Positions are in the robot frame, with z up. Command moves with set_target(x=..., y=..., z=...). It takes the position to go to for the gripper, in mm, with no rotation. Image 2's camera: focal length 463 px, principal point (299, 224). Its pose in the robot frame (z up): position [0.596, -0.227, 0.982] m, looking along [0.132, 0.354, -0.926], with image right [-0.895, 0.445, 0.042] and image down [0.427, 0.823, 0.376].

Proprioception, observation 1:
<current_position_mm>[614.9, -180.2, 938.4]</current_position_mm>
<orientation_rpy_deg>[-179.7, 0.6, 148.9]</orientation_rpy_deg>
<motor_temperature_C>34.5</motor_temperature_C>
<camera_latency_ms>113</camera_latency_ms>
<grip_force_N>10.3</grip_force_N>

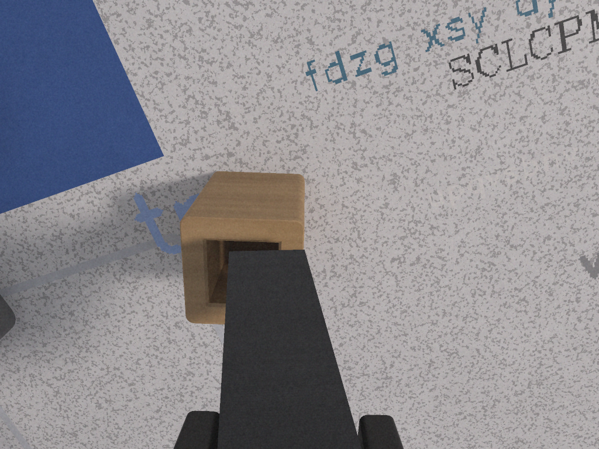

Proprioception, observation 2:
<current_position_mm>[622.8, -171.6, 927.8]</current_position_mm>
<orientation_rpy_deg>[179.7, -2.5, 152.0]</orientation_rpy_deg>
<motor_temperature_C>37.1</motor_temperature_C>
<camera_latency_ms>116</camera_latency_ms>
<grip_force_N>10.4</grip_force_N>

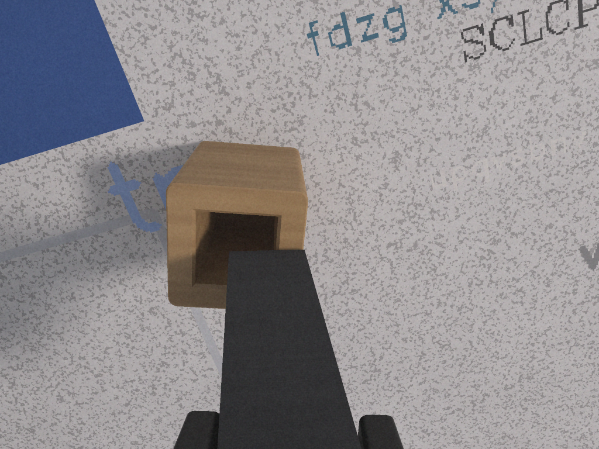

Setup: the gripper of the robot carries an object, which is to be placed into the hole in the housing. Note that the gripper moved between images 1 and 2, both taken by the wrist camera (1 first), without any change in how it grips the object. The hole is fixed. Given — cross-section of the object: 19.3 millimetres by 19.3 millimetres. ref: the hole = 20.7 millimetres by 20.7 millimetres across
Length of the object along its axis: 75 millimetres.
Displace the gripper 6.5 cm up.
set_target(x=622.8, y=-171.6, z=992.8)
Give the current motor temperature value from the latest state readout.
37.1 C
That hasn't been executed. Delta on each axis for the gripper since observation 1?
[7.9, 8.6, -10.6]
